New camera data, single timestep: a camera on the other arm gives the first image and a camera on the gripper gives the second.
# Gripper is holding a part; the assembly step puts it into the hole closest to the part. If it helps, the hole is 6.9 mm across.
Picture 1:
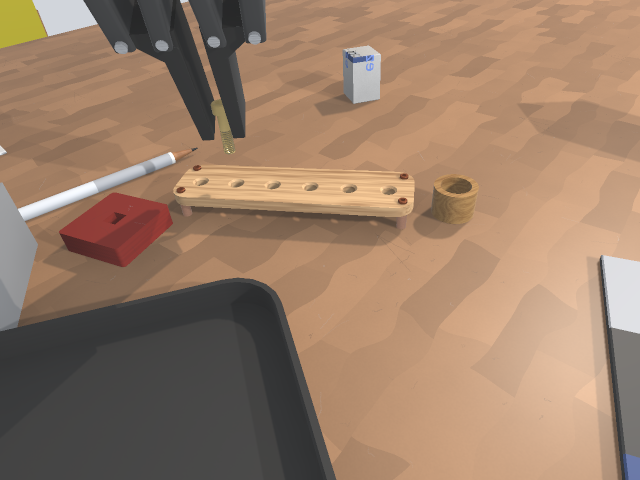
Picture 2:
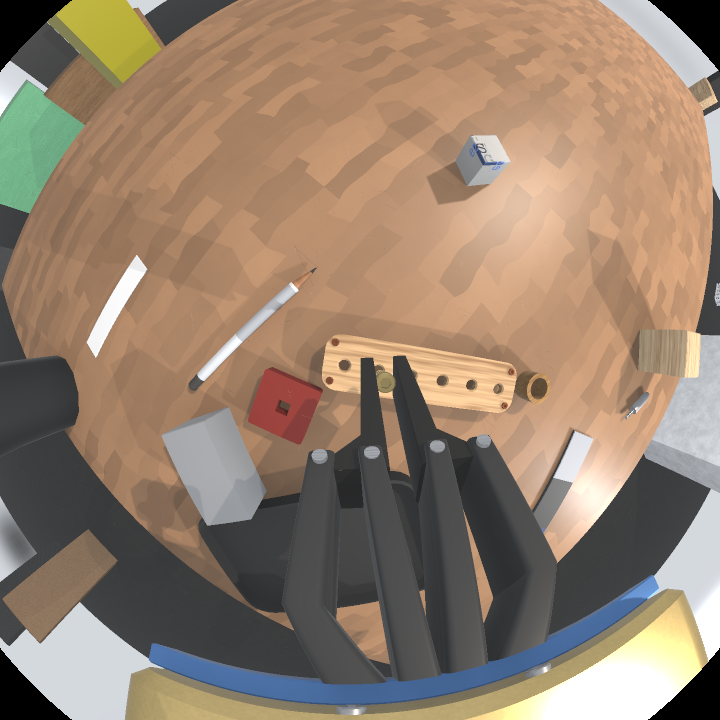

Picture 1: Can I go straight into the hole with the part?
Yes. It's lined up and straight, so push it straight in.
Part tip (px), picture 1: (230, 151)
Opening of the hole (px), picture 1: (236, 183)
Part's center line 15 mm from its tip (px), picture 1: (224, 124)
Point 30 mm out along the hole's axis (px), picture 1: (226, 132)
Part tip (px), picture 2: (380, 375)
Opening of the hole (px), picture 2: (377, 371)
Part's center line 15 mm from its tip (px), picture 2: (383, 379)
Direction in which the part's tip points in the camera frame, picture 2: [-0.01, -0.08, 1.00]
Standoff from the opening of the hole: 19.1 mm
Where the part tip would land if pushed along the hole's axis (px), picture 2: (377, 371)
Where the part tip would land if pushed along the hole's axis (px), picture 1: (236, 183)
